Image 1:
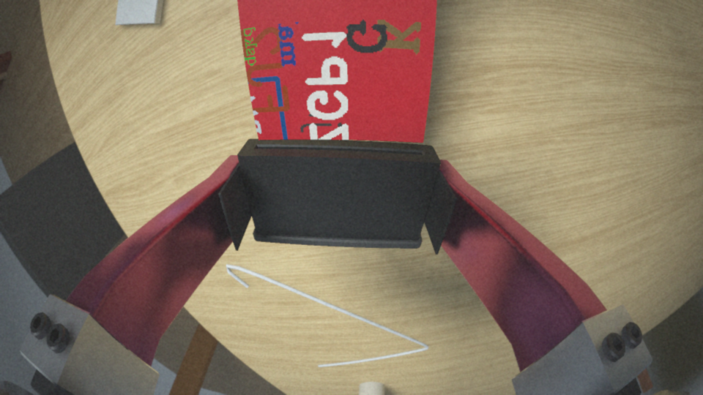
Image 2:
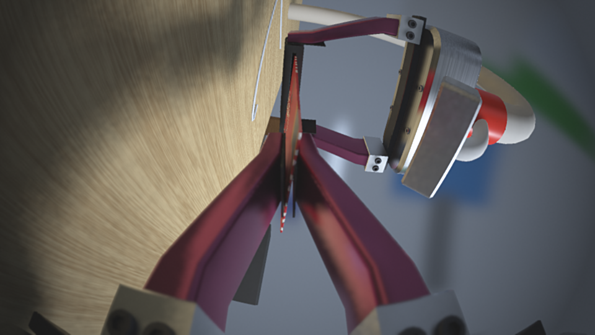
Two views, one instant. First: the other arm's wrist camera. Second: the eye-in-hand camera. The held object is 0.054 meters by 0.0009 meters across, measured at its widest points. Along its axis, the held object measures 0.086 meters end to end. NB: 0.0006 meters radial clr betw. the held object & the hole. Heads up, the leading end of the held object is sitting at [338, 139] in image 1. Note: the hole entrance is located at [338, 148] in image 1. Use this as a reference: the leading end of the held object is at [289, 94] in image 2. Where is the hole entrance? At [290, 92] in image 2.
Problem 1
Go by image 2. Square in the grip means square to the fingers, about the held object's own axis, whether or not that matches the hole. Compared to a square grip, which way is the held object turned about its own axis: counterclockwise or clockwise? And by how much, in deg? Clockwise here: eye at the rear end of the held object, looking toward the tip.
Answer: Clockwise, 7°
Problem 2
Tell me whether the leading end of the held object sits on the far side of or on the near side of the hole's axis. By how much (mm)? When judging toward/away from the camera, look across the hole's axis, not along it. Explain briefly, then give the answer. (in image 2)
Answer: Image 2: tip at [289, 94], hole at [290, 92]
Image 1: tip at [338, 139], hole at [338, 148]
Let g be the gap along the axis, d the offset away from image 2's camera, and s the offset to the right in image 2
s ≈ -0.5 mm
In image 2 it looks 1.2 mm out along the axis: 0.35 g + 0.94 d = 1.2
In image 1 it looks 2.8 mm out along the axis: 0.88 g + 0.01 d - 0.47 s = 2.8
Solving: g = 2.9 mm, d = 0.2 mm
So: Far side, 0.2 mm
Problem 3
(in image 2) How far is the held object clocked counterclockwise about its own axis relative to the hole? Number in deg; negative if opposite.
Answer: -3
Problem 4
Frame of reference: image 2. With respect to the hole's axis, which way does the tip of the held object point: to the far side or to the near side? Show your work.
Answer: If it were straight, the held object would be seen about 21° from end-on
It's seen about 24° from end-on
Its rear end leans 24 - 21 = 3° to the far side, so its tip points to the near side
So: Near side
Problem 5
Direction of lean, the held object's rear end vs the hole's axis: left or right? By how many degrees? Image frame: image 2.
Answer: Right, 1°
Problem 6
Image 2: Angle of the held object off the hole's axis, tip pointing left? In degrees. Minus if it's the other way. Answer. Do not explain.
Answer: 1
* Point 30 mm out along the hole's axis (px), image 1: [340, 54]
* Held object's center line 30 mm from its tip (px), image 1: [334, 44]
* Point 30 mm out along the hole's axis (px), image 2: [289, 111]
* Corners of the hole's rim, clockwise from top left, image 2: [292, 53], [295, 53], [289, 127], [286, 127]
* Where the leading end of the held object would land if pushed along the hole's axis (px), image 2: [289, 93]
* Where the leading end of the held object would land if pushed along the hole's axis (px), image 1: [338, 147]
